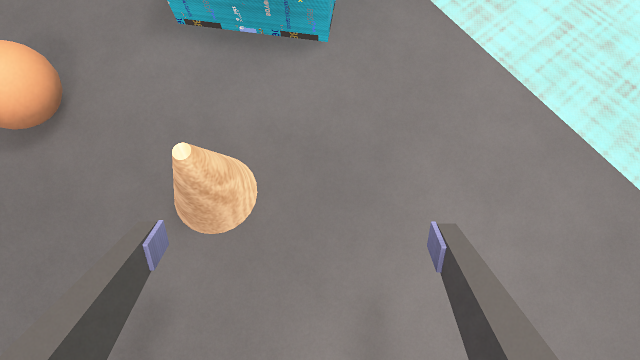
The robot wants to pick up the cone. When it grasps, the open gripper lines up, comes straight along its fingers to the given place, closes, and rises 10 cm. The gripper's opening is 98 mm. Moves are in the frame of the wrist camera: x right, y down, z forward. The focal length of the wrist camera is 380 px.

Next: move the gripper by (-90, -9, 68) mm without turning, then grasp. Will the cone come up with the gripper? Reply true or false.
false

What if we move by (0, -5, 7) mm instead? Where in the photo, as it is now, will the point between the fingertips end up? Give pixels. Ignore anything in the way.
(298, 217)

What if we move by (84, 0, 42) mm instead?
(476, 220)

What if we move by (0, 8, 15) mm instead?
(299, 247)

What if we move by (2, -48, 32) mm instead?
(306, 119)

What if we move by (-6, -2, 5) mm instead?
(283, 225)
